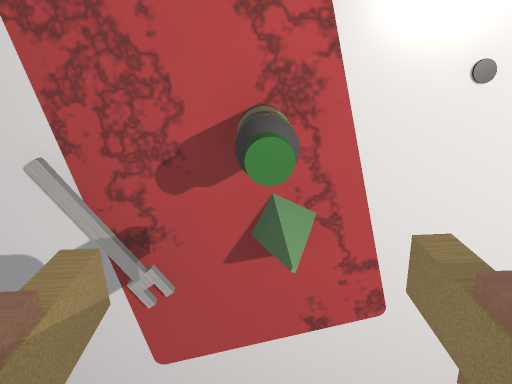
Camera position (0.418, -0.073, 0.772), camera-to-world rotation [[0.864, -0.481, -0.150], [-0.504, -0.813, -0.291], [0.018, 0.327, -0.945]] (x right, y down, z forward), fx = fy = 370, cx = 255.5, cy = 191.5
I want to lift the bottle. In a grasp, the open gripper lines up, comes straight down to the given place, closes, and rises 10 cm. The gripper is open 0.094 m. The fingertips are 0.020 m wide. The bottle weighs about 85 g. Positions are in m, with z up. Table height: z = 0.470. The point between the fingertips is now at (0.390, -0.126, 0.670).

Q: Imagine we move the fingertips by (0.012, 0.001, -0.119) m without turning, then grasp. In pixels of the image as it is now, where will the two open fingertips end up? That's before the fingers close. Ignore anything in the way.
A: (192, 160) and (346, 154)

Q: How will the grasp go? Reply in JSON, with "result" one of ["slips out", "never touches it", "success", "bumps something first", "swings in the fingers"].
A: {"result": "success"}

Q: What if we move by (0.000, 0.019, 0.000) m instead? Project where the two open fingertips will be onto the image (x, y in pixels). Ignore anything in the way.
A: (67, 225) and (381, 212)

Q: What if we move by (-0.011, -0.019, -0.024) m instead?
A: (137, 289) and (374, 279)
